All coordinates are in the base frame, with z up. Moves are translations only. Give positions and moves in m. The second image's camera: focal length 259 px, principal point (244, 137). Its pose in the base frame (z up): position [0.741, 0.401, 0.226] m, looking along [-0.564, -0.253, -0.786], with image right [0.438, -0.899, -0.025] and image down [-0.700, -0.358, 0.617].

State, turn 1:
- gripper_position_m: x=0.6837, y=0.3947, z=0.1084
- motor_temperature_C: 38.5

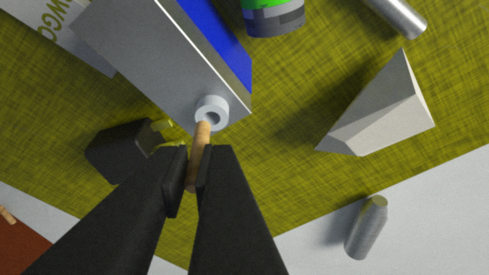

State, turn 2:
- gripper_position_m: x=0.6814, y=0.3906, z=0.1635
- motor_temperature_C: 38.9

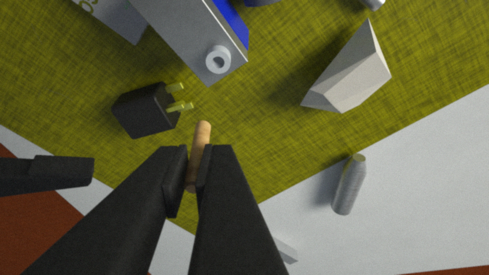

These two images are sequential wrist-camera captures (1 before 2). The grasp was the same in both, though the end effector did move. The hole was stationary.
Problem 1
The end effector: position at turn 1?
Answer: x=0.6837, y=0.3947, z=0.1084
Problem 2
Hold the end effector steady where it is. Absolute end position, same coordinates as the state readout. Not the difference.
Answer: x=0.6814, y=0.3906, z=0.1635
